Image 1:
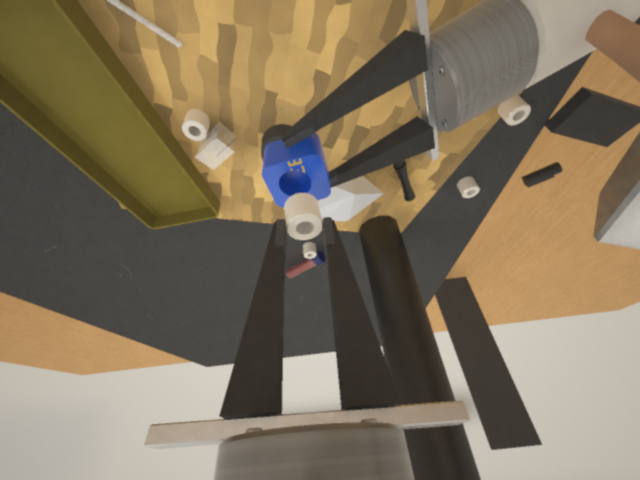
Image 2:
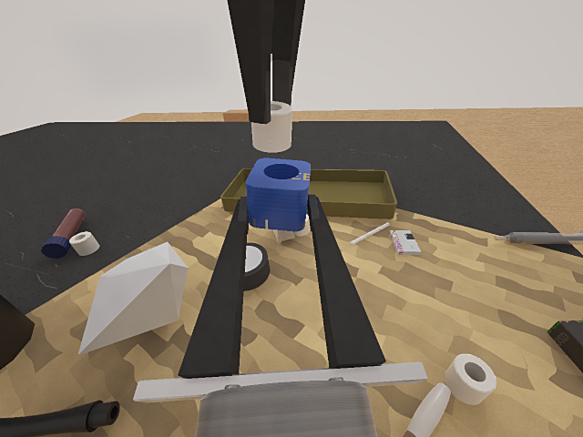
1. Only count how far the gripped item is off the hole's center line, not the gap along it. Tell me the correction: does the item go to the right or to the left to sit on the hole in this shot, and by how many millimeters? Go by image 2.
To the right, 5.5 millimeters
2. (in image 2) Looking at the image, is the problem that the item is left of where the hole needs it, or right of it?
It's left of it.
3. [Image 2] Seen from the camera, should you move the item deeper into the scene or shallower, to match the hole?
Deeper
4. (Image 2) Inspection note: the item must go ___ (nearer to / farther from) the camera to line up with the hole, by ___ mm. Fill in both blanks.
Farther from, 1.5 mm
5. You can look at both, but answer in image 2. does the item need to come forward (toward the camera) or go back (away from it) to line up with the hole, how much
back, 1.5 mm
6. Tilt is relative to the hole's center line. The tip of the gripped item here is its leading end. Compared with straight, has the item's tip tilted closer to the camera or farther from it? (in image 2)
Farther from the camera.
